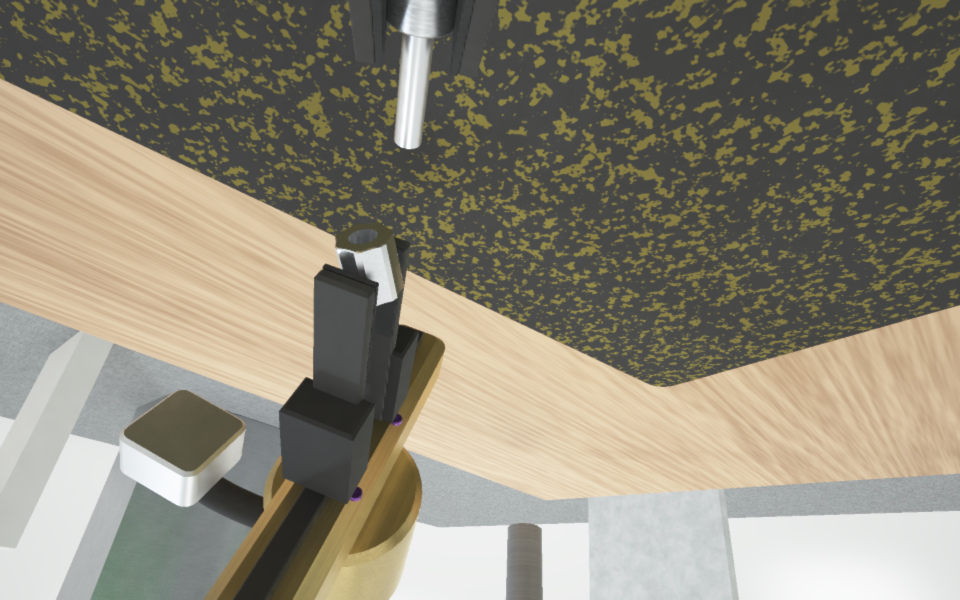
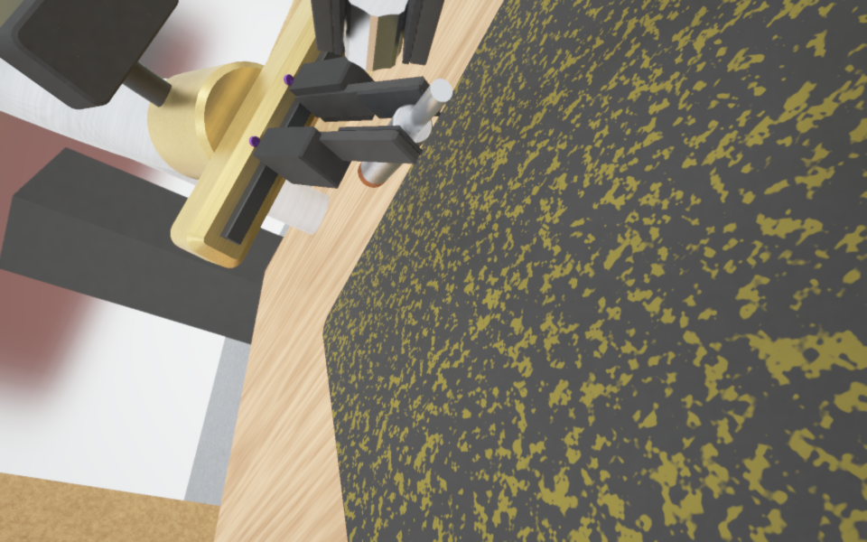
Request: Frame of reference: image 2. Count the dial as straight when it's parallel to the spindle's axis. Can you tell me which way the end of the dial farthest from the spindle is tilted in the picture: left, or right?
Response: Left
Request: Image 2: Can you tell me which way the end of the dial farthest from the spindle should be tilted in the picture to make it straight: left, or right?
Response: Right
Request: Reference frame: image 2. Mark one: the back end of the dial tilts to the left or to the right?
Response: left
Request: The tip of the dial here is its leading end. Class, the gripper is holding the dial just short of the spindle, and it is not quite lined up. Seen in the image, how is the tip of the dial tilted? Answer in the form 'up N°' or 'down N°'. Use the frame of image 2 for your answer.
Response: down 19°
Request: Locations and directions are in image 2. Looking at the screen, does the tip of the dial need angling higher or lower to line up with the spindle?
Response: Higher
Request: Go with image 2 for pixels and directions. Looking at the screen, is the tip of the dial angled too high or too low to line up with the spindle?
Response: Too low
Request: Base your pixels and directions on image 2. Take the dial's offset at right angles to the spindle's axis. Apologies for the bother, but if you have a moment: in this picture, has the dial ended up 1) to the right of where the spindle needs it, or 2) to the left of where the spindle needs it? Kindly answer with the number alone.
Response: 2
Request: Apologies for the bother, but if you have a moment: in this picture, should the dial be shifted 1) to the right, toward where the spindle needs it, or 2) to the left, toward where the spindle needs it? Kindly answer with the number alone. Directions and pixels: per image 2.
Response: 1
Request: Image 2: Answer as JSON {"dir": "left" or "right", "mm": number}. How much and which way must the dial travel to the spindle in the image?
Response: {"dir": "right", "mm": 25}
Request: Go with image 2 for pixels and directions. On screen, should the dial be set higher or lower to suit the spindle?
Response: lower
